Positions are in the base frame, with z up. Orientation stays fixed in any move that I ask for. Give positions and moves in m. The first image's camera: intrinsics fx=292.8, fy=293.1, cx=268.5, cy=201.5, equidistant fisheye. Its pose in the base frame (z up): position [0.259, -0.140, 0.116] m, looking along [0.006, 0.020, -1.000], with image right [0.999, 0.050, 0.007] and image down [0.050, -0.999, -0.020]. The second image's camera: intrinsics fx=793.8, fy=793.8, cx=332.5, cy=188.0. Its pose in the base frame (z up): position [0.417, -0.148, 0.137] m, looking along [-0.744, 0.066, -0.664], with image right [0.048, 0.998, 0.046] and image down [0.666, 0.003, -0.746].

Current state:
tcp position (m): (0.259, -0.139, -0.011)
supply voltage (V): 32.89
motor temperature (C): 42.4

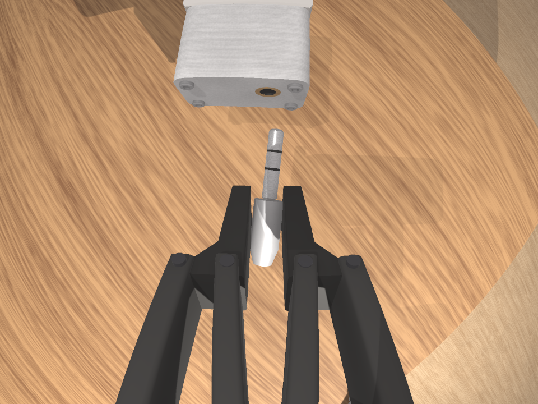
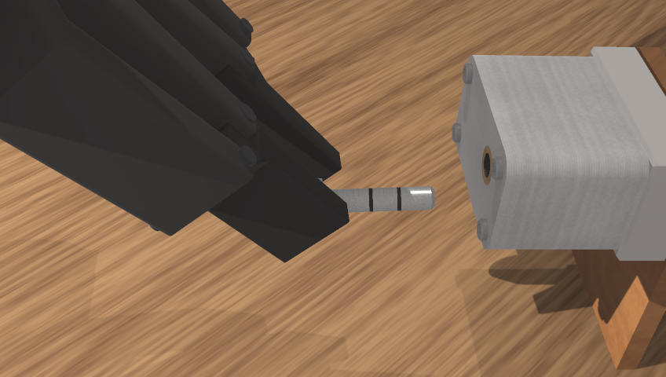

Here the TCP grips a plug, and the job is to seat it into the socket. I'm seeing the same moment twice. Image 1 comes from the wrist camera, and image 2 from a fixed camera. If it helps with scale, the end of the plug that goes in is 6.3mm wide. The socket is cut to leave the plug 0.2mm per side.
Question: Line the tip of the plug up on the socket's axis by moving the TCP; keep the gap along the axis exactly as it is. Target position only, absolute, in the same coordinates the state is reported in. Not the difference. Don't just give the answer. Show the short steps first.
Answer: Now at (0.259, -0.139, -0.011)
Move by (-0.004, 0.000, 0.008)
x: 0.259 - 0.004 = 0.255
y: -0.139 + 0.000 = -0.139
z: -0.011 + 0.008 = -0.003
Final answer: (0.255, -0.139, -0.003)
